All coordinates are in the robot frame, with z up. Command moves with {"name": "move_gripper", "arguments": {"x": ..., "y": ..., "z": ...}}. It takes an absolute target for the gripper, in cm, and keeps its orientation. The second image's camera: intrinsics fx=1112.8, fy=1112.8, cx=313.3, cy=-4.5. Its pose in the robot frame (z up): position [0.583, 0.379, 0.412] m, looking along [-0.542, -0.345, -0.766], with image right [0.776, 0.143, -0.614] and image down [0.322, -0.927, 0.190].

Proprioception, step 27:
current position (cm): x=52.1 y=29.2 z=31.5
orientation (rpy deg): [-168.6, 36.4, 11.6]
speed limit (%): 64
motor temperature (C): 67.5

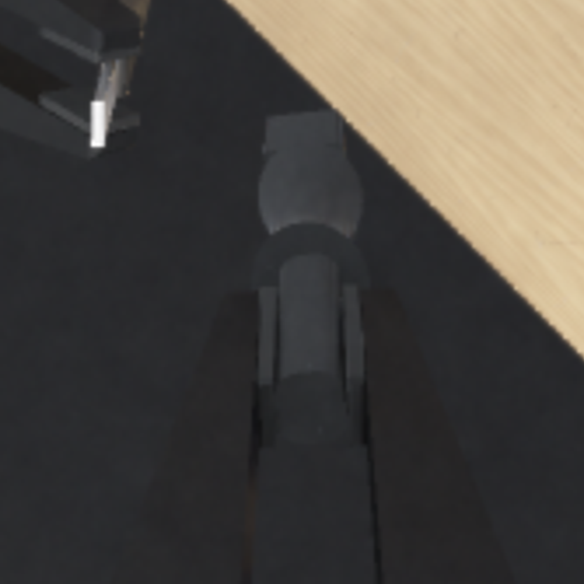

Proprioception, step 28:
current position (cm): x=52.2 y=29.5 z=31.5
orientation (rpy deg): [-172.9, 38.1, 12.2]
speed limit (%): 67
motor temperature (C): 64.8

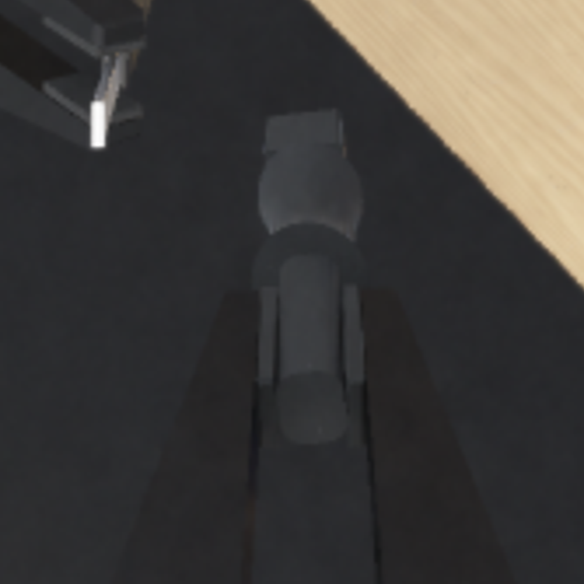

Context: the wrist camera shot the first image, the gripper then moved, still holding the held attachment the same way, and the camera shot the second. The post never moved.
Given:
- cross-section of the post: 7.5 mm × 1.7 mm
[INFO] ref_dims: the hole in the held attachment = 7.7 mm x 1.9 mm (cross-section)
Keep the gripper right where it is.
{"name": "move_gripper", "arguments": {"x": 52.2, "y": 29.5, "z": 31.5}}

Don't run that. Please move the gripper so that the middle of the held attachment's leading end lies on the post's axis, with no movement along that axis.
{"name": "move_gripper", "arguments": {"x": 49.7, "y": 29.7, "z": 33.7}}
